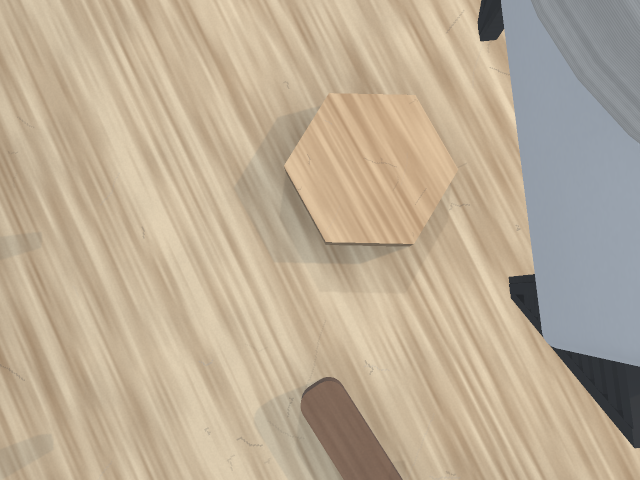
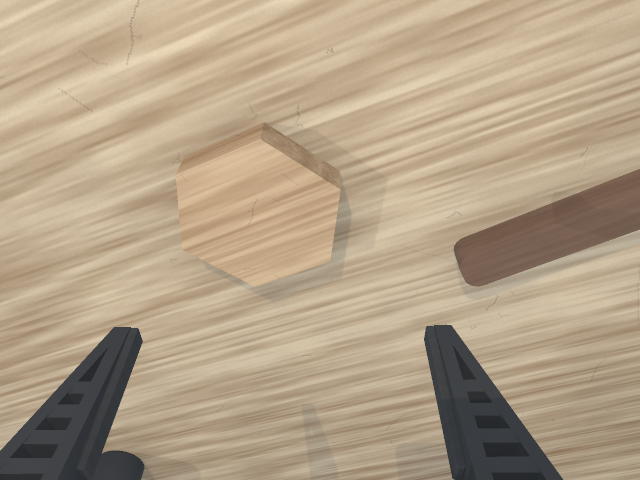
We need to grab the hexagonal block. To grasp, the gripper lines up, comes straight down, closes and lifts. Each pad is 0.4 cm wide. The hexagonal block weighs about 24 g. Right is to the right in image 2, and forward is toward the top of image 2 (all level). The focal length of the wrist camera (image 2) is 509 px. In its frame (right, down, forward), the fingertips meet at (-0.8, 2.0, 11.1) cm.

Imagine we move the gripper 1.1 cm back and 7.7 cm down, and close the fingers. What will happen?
The fingers miss it, and close on air.

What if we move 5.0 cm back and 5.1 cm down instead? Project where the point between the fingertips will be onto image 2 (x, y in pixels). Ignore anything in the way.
(297, 321)

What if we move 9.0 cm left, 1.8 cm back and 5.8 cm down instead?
(25, 237)

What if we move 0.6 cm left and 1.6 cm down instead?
(260, 284)

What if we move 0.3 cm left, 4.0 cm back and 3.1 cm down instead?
(284, 344)

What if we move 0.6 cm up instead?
(280, 355)

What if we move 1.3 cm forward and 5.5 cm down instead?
(292, 157)

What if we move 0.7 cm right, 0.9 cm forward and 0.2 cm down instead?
(314, 298)
